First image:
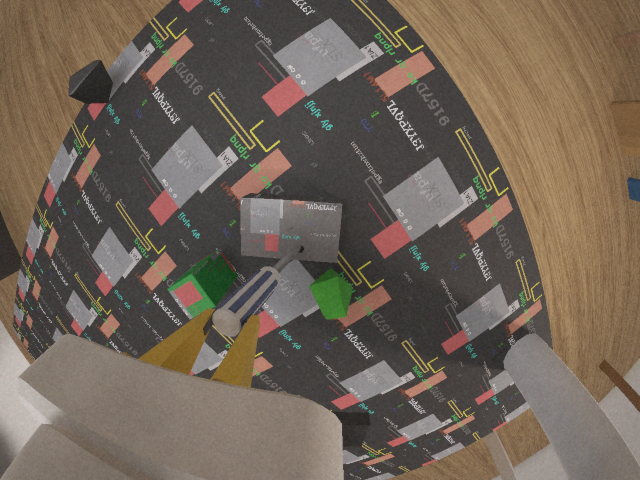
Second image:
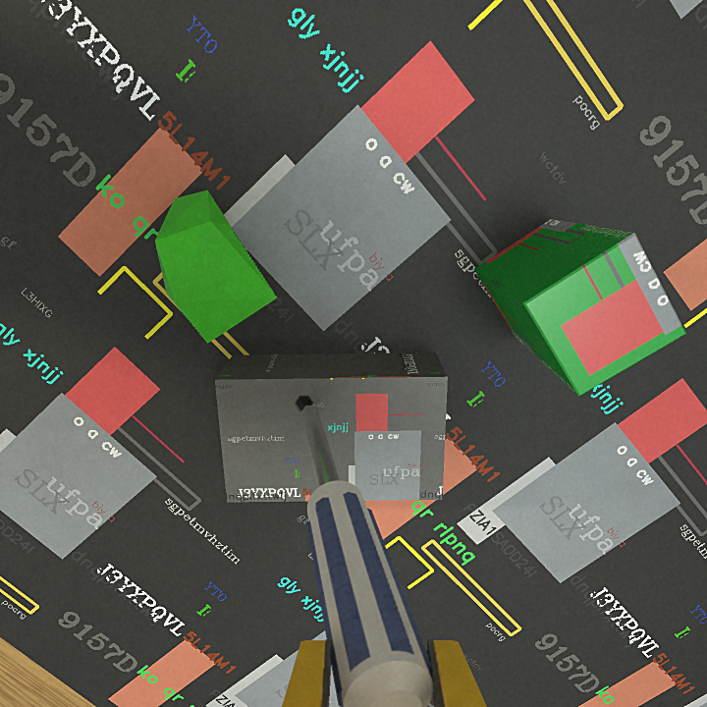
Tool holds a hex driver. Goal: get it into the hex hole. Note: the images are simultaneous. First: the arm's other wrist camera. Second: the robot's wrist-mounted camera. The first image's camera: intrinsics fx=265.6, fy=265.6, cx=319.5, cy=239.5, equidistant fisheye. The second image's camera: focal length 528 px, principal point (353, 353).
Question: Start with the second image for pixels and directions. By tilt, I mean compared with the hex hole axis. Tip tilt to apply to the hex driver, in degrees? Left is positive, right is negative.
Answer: -11°
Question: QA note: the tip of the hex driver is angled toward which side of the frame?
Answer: Left
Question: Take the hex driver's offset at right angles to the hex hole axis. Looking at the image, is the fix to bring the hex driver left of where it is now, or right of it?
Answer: The fix is to bring it left.
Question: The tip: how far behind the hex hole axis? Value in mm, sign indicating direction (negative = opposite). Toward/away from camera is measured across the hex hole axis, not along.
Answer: +2.0
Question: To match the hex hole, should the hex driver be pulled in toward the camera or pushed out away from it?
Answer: Pulled in
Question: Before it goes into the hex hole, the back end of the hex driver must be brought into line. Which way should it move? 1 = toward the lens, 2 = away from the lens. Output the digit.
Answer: 2
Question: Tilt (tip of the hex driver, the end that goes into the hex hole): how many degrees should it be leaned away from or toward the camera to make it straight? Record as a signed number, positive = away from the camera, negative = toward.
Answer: -3°
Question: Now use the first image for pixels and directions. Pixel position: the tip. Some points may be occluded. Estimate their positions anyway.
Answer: (297, 247)
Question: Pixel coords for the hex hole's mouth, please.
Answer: (300, 249)
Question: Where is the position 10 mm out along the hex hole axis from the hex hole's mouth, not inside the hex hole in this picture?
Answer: (299, 253)
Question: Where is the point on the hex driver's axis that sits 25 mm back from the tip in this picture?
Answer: (288, 256)
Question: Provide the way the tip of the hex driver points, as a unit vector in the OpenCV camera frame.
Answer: [0.22, -0.28, 0.93]
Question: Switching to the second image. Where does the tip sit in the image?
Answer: (309, 411)
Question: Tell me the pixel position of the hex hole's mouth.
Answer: (304, 403)
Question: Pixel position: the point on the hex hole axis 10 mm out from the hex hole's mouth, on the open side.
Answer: (301, 414)
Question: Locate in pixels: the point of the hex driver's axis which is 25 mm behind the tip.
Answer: (317, 439)
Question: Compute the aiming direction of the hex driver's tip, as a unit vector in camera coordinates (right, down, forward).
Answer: [-0.19, -0.29, 0.94]
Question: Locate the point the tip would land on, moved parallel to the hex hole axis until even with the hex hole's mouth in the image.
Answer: (310, 409)
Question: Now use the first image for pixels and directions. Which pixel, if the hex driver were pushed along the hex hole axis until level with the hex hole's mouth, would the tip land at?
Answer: (298, 246)
